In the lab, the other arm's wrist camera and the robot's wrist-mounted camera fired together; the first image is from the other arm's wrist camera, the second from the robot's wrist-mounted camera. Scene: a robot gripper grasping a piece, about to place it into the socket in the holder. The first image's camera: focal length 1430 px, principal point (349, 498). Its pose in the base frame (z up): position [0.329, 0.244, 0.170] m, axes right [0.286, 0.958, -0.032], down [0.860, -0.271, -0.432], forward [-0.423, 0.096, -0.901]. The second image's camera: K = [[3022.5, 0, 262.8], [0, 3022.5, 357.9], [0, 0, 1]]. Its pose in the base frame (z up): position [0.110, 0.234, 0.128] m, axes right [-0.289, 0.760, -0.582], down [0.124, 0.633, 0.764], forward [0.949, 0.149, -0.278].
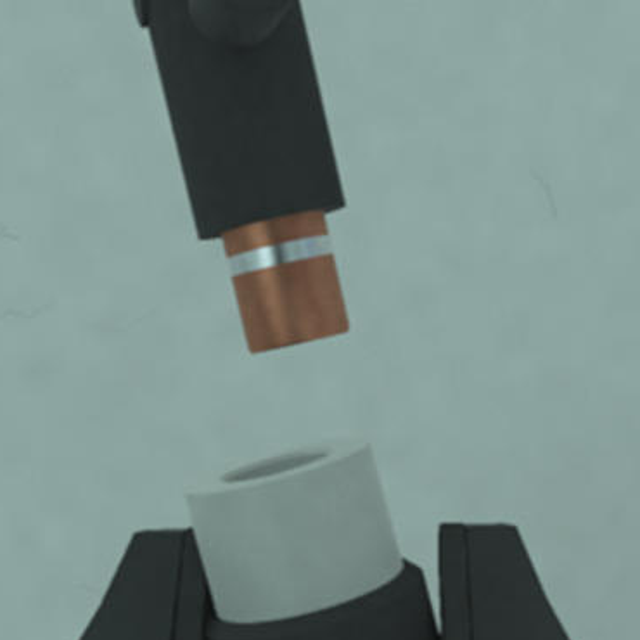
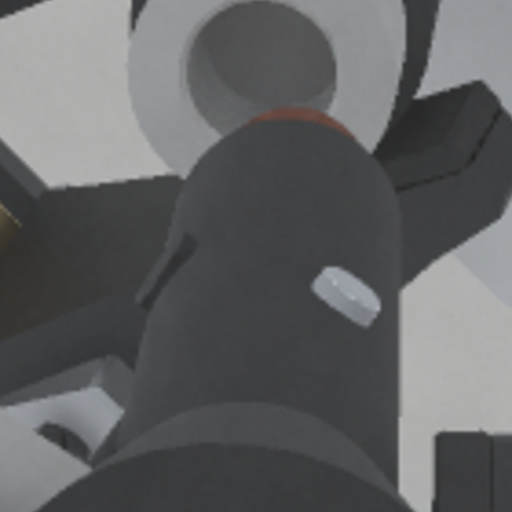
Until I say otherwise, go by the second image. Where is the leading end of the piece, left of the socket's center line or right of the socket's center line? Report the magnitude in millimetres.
3.8 mm right
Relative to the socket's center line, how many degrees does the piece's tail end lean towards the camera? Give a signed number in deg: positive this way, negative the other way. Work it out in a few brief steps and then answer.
Leading end at (294, 177)
30 mm back along its center line: (271, 355)
If it were straight, that would be at (235, 360)
The difference has a component of 16.5 px closer to the camera
At about 19.99 px/mm, that's 16.5 / 19.99 = 0.8 mm
Its tail end leans asin(0.8 / 30) = 2° that way, so its leading end points farther from the camera
Answer: 2
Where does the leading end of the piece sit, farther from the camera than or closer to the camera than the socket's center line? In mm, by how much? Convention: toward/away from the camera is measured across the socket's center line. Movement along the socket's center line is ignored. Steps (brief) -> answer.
The second image: leading end at (294, 177), socket at (260, 76)
The first image: leading end at (300, 343), socket at (276, 464)
Let g be the gap along the axis, d the offset away from the second image's camera, and s the offset to the right in the second image
s ≈ 3.8 mm
In the second image it looks 4.5 mm out along the axis: 0.27 g + 0.96 d - 0.04 s = 4.5
In the first image it looks 8.9 mm out along the axis: 0.99 g - 0.13 d + 0.06 s = 8.9
Solving: g = 9.1 mm, d = 2.3 mm
Answer: 2.3 mm farther
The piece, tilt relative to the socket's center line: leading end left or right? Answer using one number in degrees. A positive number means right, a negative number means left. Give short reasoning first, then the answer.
Leading end at (294, 177)
30 mm back along its center line: (271, 355)
If it were straight, that would be at (235, 360)
The difference has a component of 31.8 px right
At about 21.38 px/mm, that's 31.8 / 21.38 = 1.5 mm
Its tail end leans asin(1.5 / 30) = 3° that way, so its leading end points left
Answer: -3
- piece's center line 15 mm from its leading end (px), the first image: (257, 156)
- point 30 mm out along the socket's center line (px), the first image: (176, 96)
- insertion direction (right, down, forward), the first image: [0.25, 0.95, 0.18]
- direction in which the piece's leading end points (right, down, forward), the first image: [0.22, 0.97, 0.13]
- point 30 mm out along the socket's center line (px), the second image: (198, 230)
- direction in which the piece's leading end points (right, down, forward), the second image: [0.05, -0.33, 0.94]
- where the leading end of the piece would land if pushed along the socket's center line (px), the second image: (308, 133)
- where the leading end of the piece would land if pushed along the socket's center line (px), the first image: (329, 451)
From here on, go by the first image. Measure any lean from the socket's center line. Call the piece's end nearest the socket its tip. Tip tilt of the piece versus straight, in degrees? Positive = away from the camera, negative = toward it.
-3°
